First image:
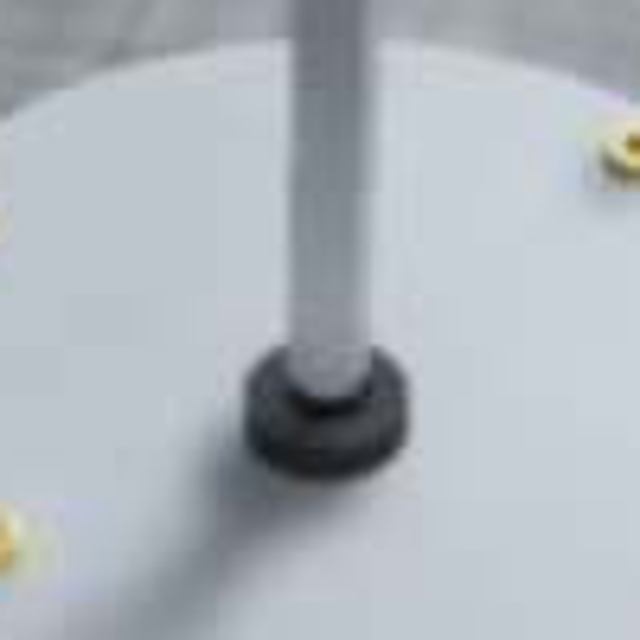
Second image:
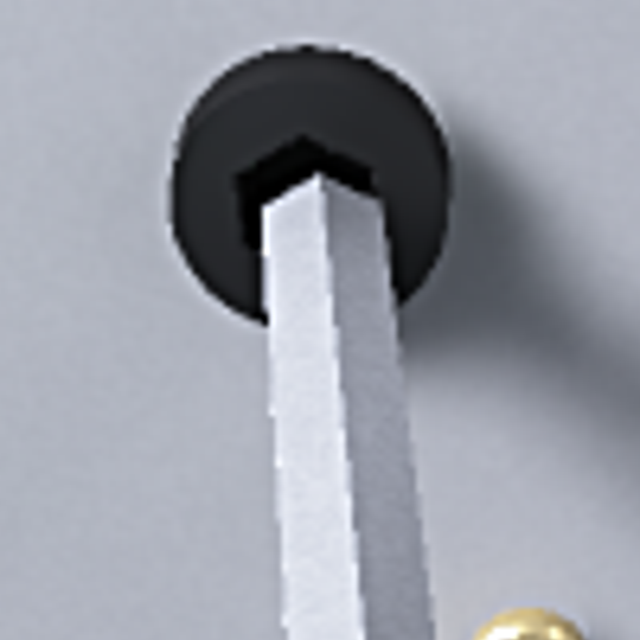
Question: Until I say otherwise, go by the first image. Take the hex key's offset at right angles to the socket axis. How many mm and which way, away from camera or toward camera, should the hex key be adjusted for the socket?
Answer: 1 mm away from the camera.
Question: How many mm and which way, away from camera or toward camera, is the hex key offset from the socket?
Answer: 1 mm toward the camera.
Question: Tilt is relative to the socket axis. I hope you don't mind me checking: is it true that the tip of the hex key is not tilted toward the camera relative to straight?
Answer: Yes
